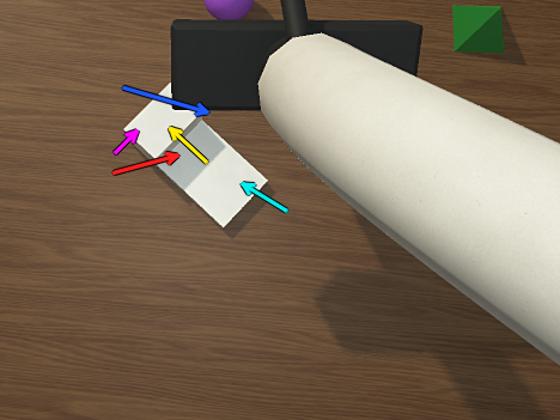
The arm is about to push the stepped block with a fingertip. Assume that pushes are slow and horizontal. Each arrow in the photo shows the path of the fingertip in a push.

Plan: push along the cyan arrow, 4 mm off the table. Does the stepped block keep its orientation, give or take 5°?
Yes

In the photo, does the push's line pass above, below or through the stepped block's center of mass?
Through it

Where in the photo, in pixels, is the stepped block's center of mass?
(182, 143)

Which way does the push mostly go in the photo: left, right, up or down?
left

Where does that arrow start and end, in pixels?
From (286, 210) to (243, 184)
